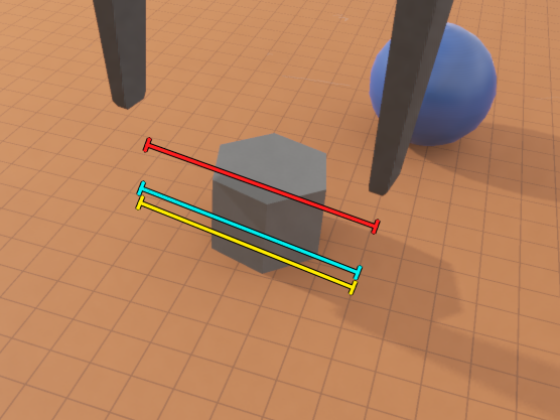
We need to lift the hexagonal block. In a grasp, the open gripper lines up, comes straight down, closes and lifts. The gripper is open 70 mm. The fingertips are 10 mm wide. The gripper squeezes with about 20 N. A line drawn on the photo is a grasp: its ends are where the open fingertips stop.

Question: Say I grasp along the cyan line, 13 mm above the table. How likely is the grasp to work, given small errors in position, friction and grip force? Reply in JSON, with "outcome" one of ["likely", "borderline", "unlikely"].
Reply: {"outcome": "unlikely"}
